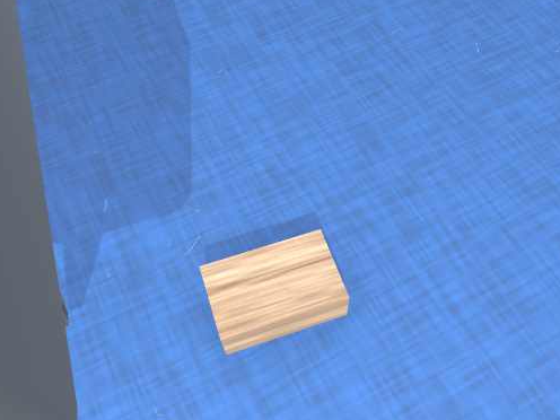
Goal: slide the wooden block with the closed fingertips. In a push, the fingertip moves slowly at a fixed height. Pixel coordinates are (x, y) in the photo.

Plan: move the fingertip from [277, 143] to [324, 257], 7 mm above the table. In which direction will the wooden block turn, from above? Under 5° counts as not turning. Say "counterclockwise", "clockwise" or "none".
clockwise
